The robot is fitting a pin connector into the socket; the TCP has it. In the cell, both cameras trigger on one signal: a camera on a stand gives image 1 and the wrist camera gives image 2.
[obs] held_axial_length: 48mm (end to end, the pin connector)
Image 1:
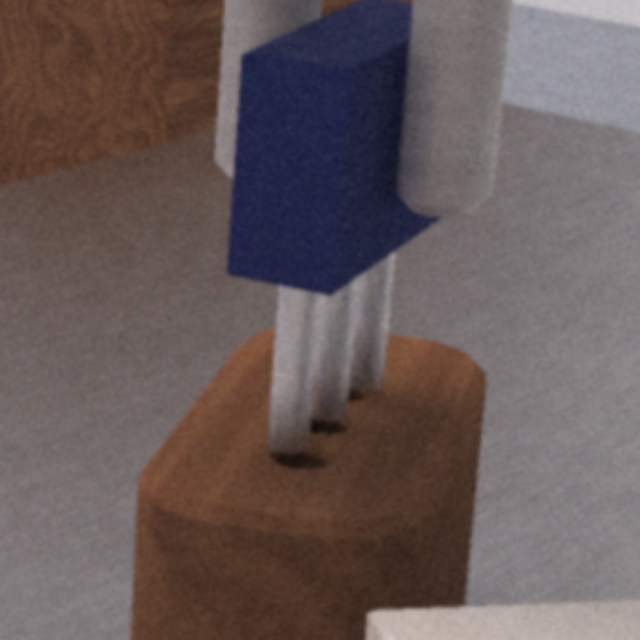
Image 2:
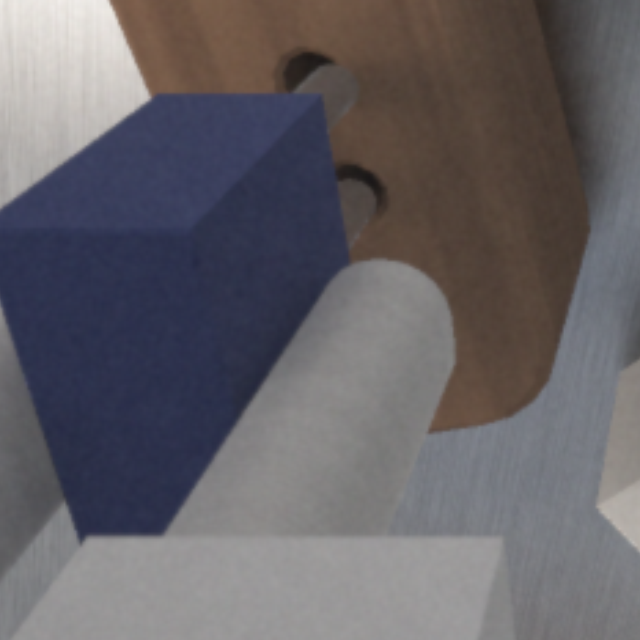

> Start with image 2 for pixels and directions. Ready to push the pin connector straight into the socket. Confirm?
Not yet. Turn the pin connector 11° counterclockwise, as seen from its back end. Then push it straight in.
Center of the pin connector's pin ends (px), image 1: (327, 414)
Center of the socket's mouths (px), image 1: (322, 422)
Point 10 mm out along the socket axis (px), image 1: (328, 345)
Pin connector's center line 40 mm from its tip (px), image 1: (353, 94)
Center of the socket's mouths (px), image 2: (352, 194)
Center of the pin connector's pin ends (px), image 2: (353, 200)
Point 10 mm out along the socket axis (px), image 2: (321, 234)
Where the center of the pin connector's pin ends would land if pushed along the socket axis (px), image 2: (356, 195)
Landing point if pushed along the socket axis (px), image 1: (326, 423)
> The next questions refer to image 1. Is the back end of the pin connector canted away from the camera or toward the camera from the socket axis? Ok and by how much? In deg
Toward, 1°
